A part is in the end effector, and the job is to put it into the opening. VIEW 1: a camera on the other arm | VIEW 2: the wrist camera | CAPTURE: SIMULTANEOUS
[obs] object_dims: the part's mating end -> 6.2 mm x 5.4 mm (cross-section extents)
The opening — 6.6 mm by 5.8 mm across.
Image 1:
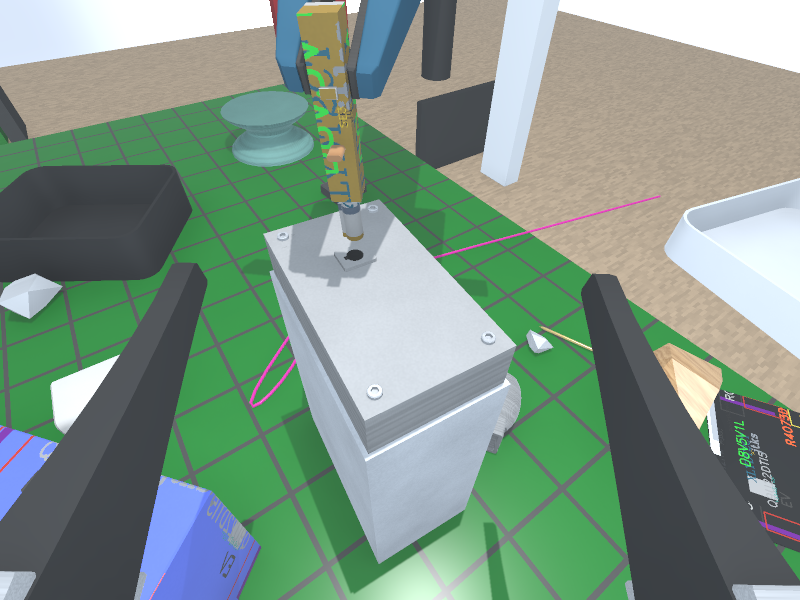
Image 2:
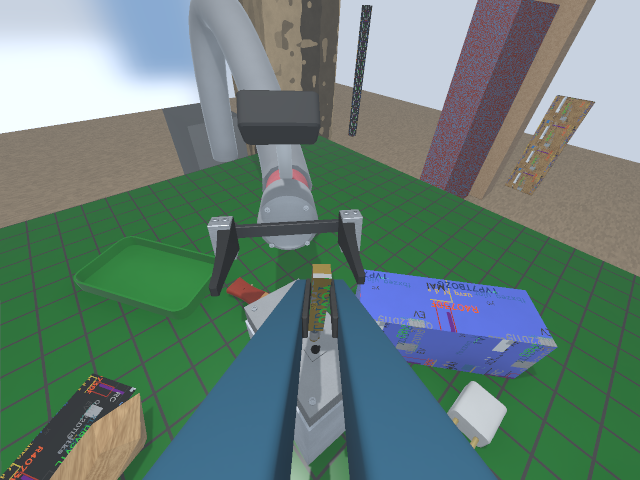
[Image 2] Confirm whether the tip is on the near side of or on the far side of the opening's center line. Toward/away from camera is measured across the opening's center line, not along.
Far side
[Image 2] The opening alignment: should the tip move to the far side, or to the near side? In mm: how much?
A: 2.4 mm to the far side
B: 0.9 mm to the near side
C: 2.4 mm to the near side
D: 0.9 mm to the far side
C
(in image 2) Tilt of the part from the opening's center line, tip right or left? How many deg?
Left, 2°
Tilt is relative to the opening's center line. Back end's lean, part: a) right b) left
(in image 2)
a
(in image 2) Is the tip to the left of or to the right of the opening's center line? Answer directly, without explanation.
Left
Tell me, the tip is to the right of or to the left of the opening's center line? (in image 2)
Left
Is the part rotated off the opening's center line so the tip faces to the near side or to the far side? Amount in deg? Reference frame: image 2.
Near side, 1°
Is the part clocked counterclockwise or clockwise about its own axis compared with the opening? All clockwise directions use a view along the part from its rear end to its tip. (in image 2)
Clockwise
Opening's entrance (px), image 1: [354, 255]
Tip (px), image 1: [355, 235]
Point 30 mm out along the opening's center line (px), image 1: [347, 172]
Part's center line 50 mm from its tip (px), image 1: [328, 57]
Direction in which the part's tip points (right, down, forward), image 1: [0.04, 0.68, 0.73]
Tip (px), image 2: [313, 337]
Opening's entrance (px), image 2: [315, 349]
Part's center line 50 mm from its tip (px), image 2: [320, 284]
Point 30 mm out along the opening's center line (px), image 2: [316, 323]
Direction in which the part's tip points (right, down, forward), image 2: [-0.08, 0.76, 0.65]
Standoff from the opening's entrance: 9.9 mm
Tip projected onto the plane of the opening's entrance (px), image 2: [313, 345]
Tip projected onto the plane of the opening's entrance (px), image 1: [357, 260]
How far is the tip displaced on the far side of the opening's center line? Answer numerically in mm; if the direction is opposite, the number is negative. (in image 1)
-2.6
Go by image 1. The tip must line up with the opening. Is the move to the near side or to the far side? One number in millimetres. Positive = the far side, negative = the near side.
2.6
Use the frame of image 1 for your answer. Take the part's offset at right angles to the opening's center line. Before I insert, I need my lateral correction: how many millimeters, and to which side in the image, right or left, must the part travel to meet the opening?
0.6 mm, left
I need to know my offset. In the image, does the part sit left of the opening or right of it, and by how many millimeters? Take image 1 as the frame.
Right of it, 0.6 mm
